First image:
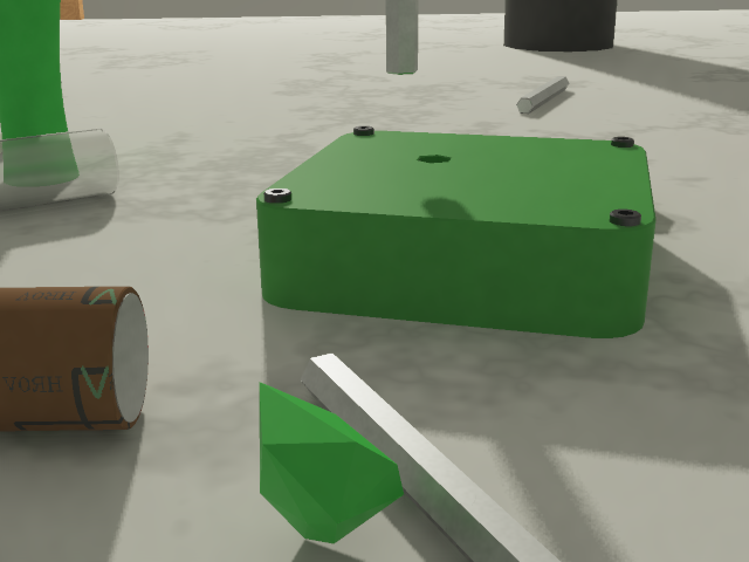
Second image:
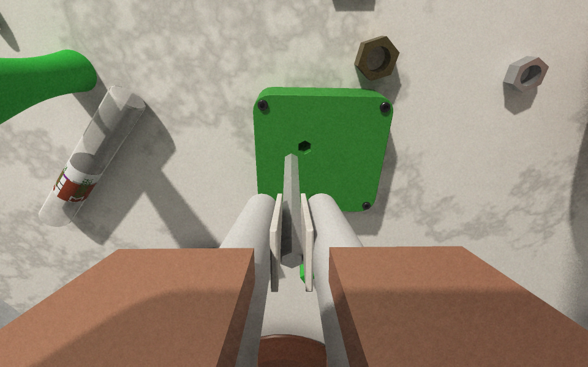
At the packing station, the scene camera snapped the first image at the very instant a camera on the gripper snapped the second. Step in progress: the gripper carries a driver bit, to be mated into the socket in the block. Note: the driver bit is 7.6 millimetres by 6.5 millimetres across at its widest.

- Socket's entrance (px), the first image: [434, 158]
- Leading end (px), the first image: [402, 72]
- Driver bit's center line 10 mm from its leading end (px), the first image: [402, 26]
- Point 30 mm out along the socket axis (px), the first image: [436, 23]
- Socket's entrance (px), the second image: [304, 147]
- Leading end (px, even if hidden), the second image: [291, 159]
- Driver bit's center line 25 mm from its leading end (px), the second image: [291, 184]
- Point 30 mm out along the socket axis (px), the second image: [307, 171]
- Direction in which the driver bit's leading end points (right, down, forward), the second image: [-0.02, -0.50, 0.86]
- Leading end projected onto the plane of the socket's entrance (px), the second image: [291, 145]
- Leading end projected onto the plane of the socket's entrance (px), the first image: [401, 156]
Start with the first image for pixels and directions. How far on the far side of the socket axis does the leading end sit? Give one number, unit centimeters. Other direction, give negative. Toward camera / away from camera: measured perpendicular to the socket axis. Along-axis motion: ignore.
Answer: 0.3
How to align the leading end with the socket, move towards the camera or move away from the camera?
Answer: Towards
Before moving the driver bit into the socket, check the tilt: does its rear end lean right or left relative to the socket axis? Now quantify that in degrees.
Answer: 0°
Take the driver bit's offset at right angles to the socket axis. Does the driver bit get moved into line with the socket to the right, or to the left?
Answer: right
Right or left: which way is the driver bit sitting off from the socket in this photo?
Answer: left
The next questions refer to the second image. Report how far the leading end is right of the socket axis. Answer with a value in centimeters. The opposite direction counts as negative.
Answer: -0.8
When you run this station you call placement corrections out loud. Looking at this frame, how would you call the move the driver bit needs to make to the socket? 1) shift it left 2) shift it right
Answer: 2
